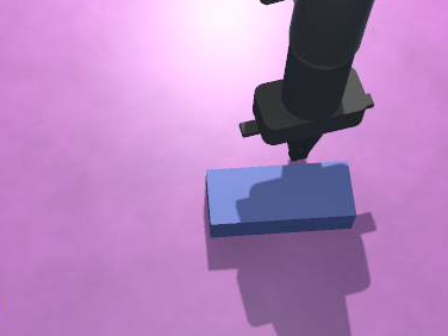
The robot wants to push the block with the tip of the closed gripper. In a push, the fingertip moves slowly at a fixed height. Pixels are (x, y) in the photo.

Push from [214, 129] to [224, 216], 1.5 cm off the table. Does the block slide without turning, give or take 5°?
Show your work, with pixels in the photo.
In the photo, it goes mostly down.
The center of mass is at [279, 199].
The push's line passes left of the center of mass.
Pushing down, left of the center of mass, turns it counterclockwise.
Answer: No.
